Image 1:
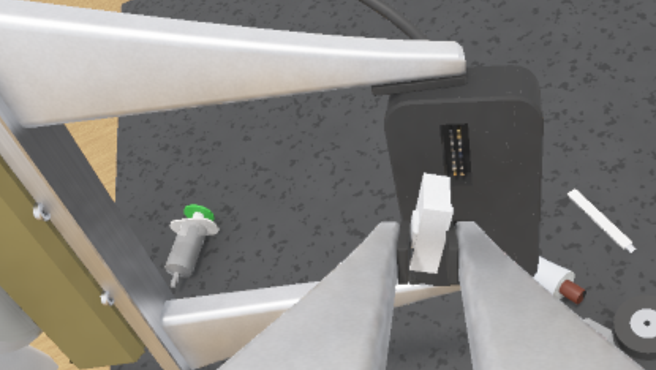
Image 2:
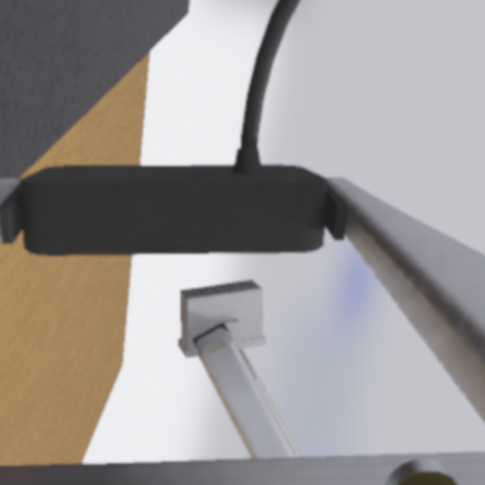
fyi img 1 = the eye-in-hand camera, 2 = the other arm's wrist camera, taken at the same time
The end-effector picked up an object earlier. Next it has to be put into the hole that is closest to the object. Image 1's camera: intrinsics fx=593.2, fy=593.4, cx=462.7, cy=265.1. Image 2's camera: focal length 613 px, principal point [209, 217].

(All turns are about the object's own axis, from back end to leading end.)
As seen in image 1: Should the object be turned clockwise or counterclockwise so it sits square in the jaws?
counterclockwise
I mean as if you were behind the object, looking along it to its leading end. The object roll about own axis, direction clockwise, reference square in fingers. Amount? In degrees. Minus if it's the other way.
11
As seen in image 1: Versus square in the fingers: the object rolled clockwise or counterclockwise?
clockwise
